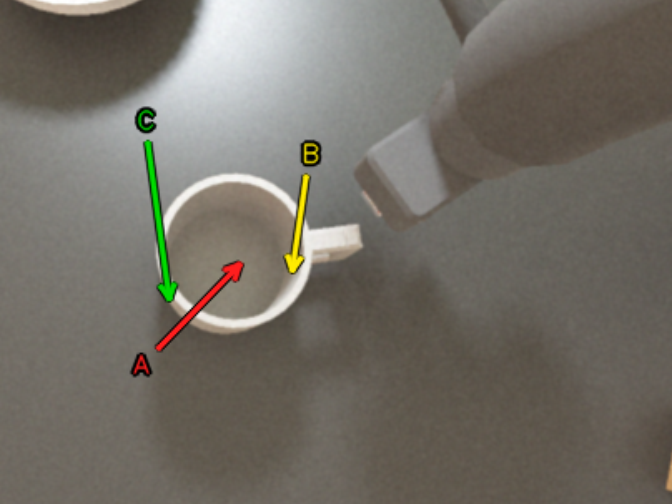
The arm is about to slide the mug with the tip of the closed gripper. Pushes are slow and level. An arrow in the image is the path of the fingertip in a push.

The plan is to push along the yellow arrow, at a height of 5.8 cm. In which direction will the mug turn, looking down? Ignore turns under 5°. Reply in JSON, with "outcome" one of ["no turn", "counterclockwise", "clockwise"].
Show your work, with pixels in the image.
The push goes from (306, 176) to (292, 270).
In the image, it goes mostly down.
The center of mass is at (239, 259). Projected to the push's height, it's at (242, 254).
The push's line passes right of the center of mass.
Pushing down, right of the center of mass, turns it clockwise.
Answer: {"outcome": "clockwise"}
